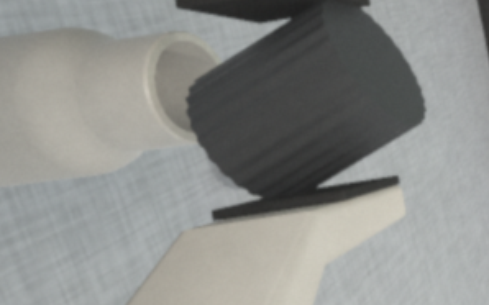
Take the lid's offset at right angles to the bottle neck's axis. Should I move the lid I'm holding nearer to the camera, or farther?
I should move it farther.
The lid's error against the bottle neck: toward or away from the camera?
Toward
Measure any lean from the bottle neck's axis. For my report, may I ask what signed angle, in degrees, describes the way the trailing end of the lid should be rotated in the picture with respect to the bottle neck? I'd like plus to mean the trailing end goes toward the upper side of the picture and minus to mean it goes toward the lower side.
-23°
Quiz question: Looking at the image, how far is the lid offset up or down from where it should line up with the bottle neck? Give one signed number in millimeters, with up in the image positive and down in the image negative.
-10 mm
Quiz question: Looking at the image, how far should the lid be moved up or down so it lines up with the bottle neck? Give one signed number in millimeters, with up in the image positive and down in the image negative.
+10 mm
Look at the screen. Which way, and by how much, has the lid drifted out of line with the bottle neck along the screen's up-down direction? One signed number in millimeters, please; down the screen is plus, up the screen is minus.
+10 mm
